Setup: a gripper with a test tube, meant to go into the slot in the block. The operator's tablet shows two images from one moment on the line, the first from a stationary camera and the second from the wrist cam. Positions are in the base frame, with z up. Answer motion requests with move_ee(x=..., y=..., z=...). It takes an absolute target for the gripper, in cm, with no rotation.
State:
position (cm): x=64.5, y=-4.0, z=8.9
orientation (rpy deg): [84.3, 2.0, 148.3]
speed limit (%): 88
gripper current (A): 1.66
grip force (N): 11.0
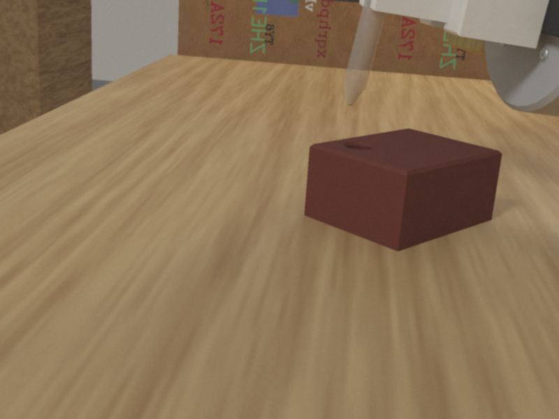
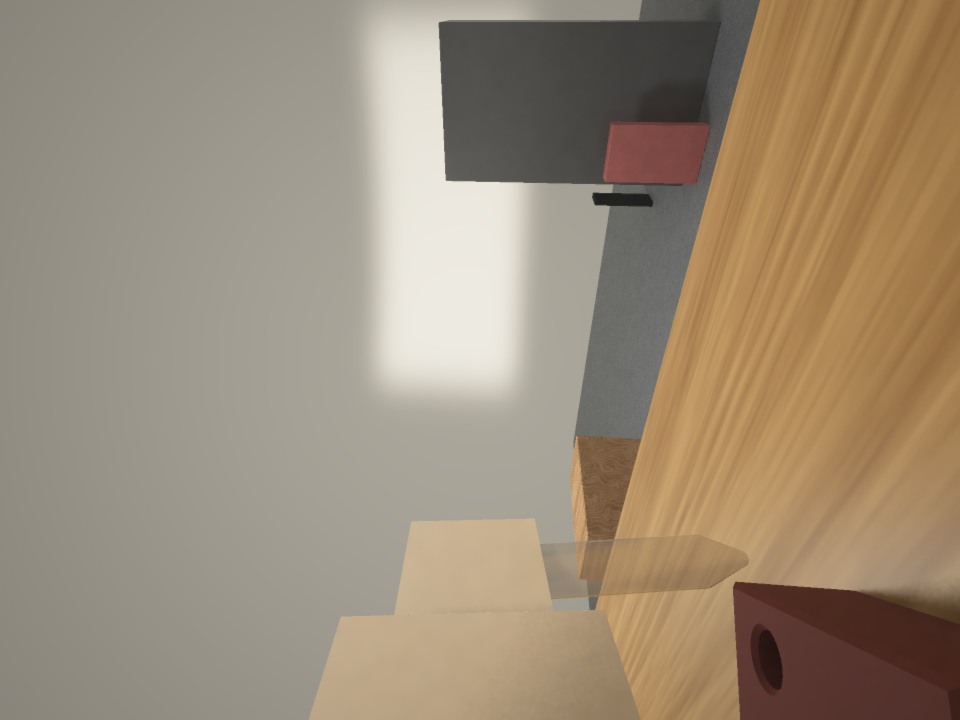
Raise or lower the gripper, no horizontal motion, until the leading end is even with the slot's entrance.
move_ee(x=64.5, y=-4.0, z=7.9)
